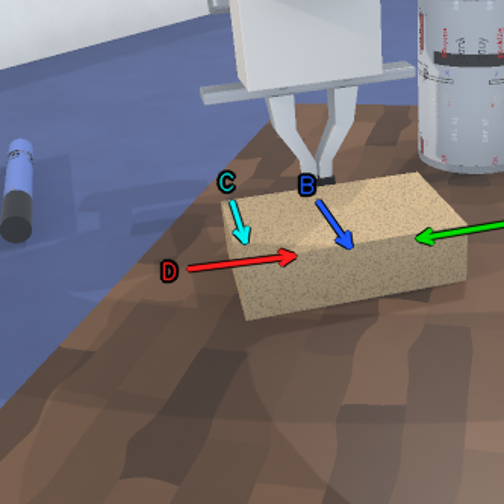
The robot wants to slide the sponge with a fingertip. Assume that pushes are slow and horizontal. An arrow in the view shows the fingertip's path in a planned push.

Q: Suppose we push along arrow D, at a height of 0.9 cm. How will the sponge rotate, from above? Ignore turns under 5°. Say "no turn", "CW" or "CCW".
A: no turn
